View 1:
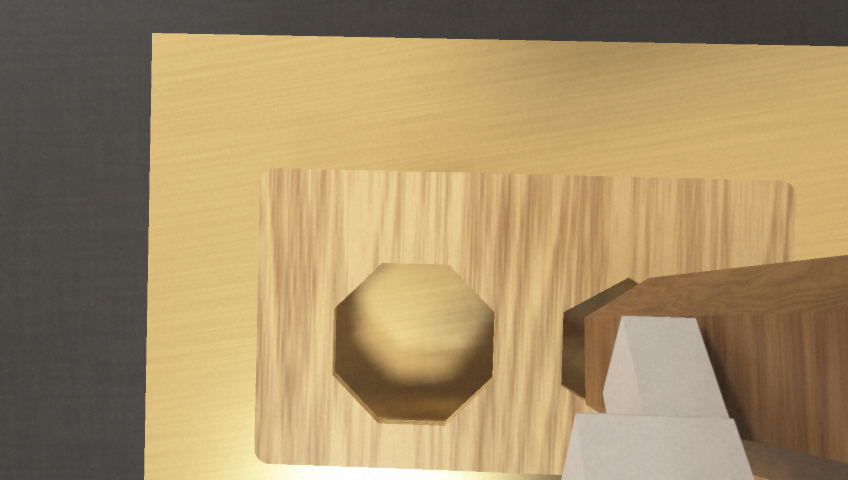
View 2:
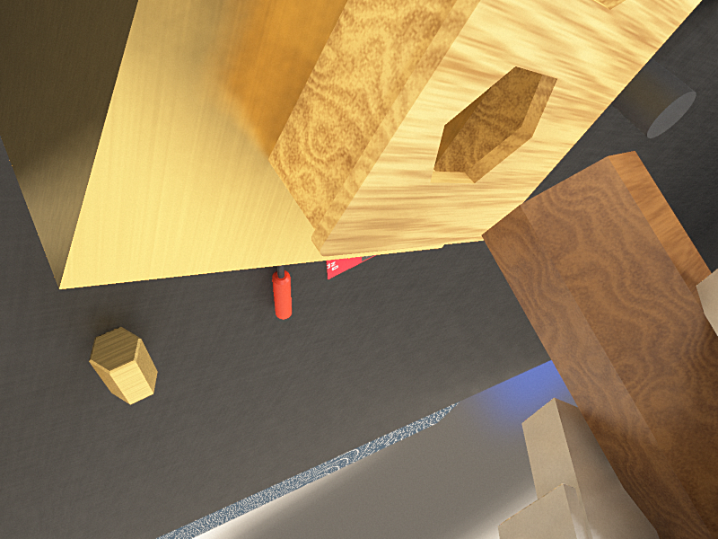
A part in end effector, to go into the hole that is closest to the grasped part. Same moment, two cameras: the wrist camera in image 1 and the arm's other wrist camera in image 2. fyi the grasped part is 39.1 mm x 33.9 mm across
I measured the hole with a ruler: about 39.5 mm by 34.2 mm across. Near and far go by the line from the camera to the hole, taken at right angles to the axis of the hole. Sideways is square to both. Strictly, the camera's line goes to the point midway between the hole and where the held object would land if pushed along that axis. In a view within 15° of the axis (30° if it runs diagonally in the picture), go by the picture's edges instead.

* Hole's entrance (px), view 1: [626, 351]
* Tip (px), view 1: [650, 360]
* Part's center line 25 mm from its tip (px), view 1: [718, 366]
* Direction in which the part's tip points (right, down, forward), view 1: [-0.25, 0.11, 0.96]
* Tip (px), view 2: [555, 194]
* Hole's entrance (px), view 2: [492, 131]
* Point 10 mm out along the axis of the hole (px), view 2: [517, 158]
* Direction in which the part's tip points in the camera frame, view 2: [-0.46, -0.88, 0.15]
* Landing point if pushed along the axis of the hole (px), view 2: [496, 132]
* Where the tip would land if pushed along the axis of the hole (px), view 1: [626, 344]
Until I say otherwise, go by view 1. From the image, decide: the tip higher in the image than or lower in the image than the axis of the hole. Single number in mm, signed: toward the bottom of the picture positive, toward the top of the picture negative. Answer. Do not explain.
-2
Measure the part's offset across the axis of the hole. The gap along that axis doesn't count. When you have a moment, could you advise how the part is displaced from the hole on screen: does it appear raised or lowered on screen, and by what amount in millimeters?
Raised, 2 mm
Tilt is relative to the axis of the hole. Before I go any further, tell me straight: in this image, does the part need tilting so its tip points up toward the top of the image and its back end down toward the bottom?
Yes
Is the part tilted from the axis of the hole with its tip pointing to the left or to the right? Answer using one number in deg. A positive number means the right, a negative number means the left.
-16
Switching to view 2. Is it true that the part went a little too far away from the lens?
Yes
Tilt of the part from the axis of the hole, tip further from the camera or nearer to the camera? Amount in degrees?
Nearer, 13°
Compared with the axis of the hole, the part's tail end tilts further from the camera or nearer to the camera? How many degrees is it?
Further, 13°
